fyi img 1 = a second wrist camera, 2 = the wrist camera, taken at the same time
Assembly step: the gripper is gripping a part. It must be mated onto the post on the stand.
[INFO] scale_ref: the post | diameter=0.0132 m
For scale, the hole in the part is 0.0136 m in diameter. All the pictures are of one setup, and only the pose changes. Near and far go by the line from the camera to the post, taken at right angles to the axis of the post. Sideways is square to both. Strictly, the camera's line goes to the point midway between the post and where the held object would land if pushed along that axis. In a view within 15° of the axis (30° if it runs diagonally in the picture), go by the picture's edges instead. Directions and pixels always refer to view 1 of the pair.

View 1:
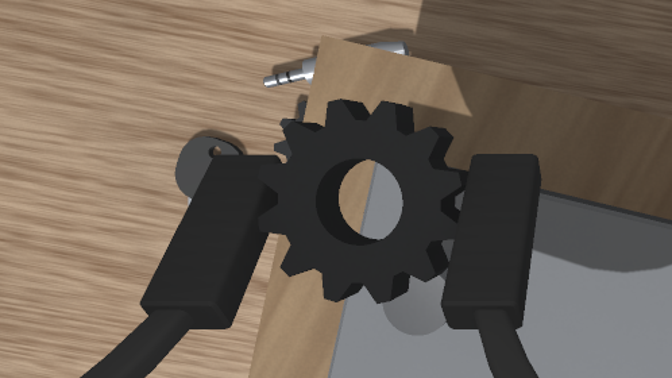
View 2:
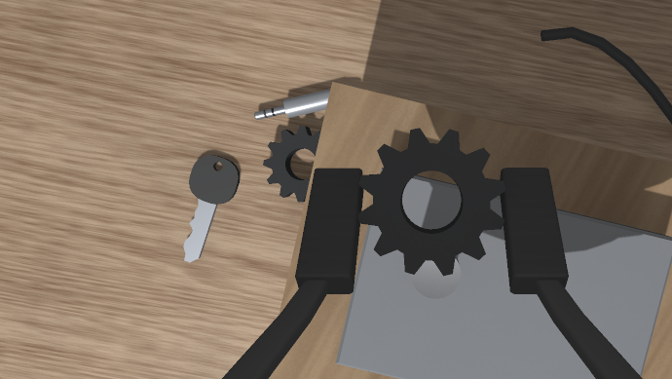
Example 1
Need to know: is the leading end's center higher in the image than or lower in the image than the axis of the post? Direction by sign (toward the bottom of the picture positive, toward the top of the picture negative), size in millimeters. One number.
-19

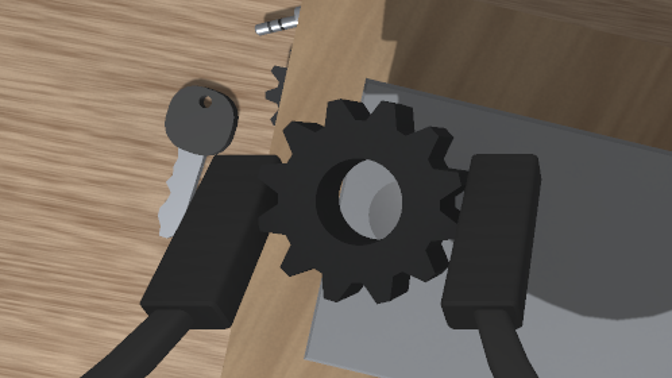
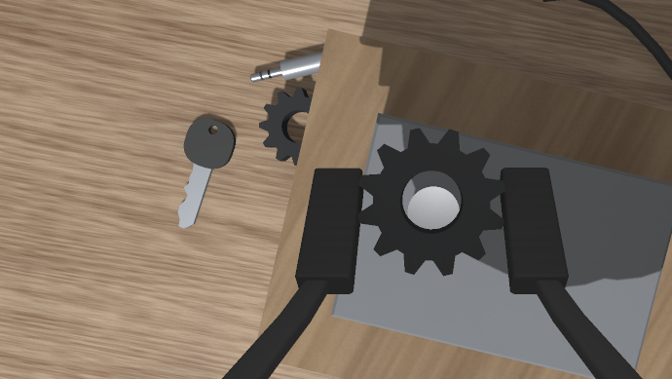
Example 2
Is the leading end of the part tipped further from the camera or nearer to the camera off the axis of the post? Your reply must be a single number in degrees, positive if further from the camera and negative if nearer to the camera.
0
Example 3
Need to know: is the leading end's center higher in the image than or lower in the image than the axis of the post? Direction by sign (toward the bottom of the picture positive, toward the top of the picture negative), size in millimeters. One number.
-4

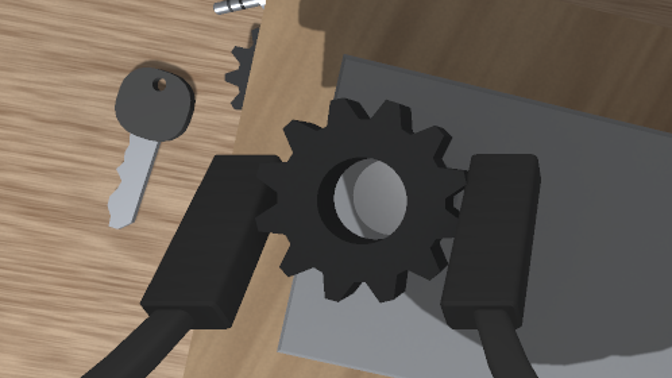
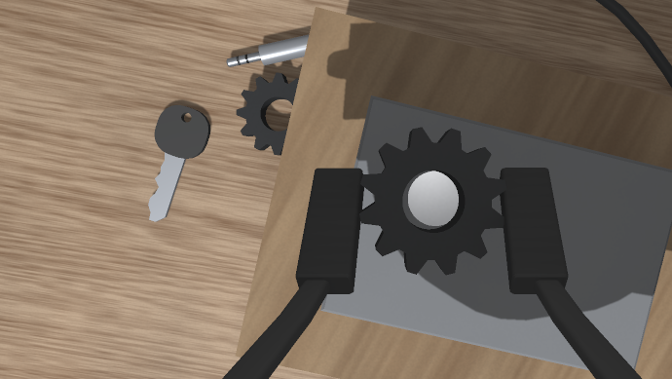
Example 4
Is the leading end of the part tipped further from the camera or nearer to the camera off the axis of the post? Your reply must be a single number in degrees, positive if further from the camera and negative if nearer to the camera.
+3

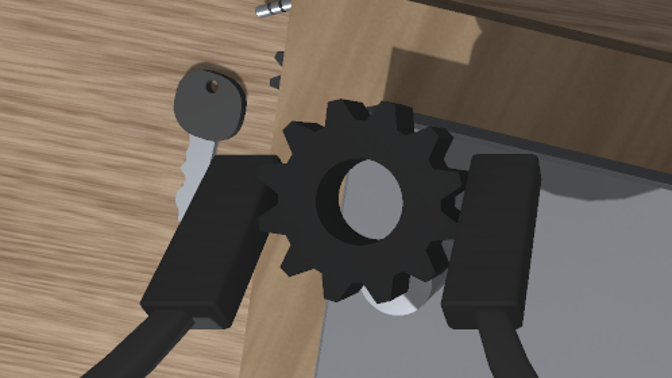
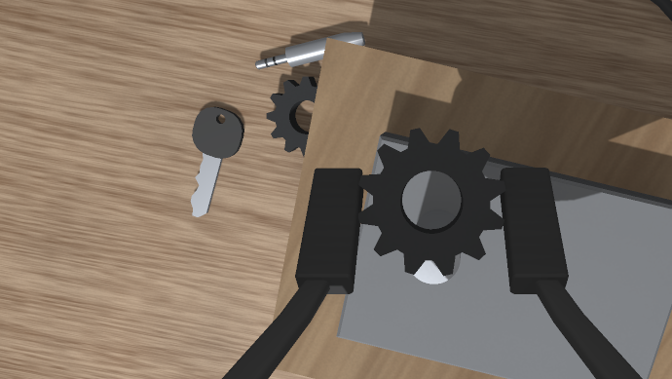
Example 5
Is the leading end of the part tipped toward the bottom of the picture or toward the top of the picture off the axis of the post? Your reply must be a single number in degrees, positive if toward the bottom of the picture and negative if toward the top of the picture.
+8
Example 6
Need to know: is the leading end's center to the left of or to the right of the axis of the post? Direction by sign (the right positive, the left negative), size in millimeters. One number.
0

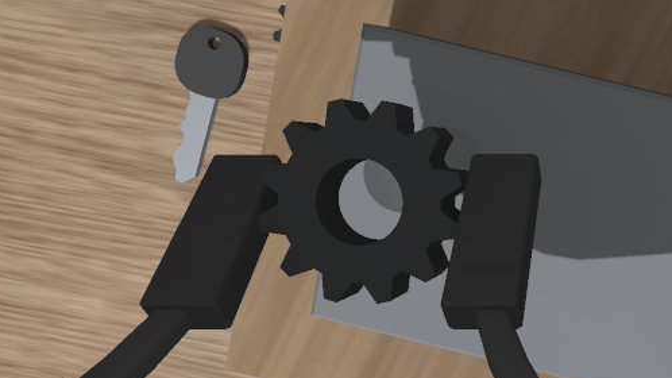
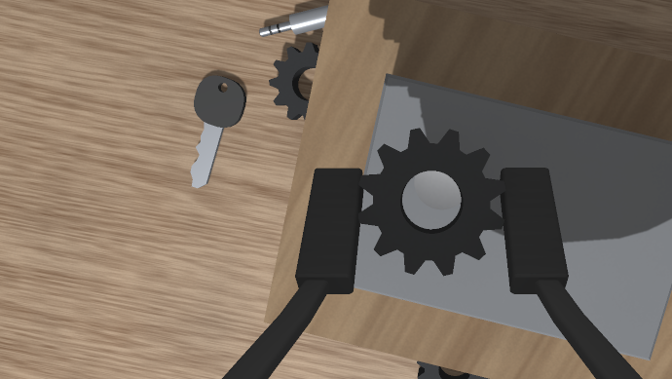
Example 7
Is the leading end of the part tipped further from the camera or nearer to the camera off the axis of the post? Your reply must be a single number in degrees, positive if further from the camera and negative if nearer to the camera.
+4
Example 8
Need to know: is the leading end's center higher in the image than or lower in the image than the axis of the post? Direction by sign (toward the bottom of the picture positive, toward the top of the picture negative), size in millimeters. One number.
+3

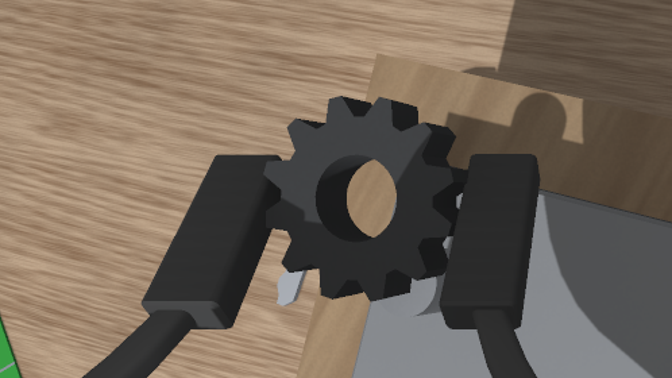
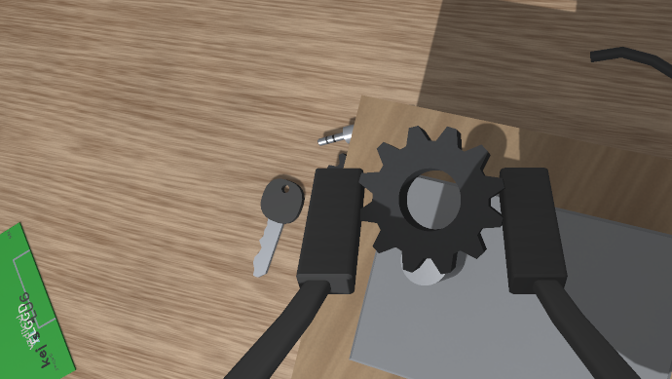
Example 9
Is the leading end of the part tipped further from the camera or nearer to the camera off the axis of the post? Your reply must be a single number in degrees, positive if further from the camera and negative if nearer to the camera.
+4
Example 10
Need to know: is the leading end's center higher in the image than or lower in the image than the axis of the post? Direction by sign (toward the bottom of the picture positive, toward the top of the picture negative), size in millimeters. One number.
-15
